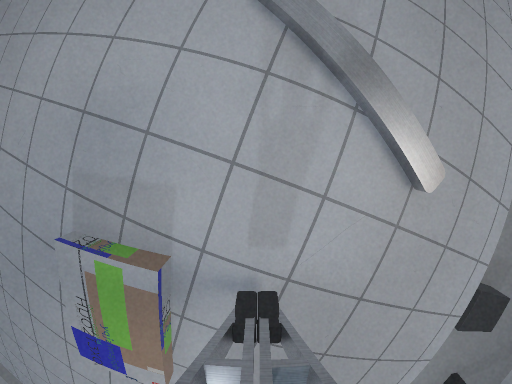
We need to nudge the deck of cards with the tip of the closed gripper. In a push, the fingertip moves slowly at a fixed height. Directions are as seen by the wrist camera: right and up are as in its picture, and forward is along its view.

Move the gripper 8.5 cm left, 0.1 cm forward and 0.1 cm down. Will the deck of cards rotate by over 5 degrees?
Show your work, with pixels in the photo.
The push goes from [257, 299] to [101, 285].
In the photo, it goes mostly left.
The center of mass is at [115, 318]. Projected to the push's height, it's at [112, 322].
The push's line passes above the center of mass.
Pushing left, above the center of mass, turns it counterclockwise.
Answer: Yes.

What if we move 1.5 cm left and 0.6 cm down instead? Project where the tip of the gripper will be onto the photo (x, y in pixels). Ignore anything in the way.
[225, 310]

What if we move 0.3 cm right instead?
[263, 299]

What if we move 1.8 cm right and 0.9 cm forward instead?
[291, 290]

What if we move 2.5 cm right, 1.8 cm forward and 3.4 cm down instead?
[298, 335]

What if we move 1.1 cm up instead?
[257, 278]
